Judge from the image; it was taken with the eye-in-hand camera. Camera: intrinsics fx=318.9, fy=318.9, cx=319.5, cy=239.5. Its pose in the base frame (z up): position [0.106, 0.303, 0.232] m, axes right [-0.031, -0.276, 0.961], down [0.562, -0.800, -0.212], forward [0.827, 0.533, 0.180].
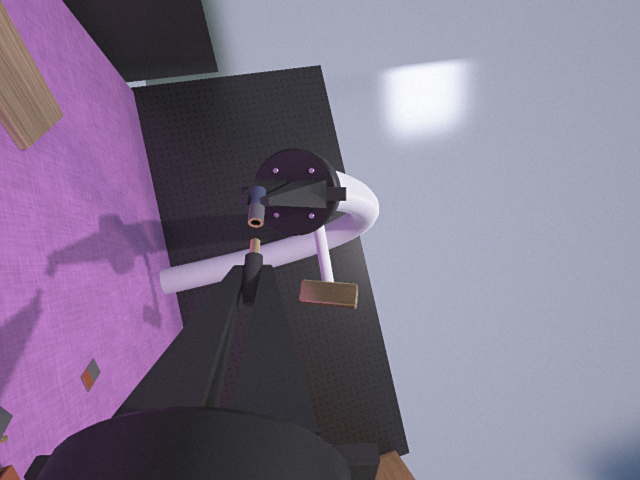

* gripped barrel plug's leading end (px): [255, 239]
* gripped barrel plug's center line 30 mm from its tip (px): [251, 288]
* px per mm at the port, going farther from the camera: 1.0
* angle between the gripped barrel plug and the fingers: 25°
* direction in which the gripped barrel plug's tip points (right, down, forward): [-0.04, -0.85, 0.53]
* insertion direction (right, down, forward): [-0.03, -0.83, 0.56]
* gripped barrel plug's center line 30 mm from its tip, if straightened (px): [251, 287]
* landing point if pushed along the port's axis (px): [257, 217]
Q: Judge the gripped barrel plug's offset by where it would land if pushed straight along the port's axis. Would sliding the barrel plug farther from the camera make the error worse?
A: No
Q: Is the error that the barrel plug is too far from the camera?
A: No
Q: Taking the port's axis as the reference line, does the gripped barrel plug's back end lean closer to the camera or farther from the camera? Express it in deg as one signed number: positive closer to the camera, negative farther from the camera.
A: -2
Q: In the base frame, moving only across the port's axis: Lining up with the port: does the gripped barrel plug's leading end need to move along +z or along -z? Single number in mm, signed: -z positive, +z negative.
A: 1.9
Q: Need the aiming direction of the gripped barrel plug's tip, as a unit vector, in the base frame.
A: [-0.04, 0.97, 0.24]
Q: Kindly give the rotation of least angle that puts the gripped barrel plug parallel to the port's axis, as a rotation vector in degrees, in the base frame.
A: [0, 1, -2]
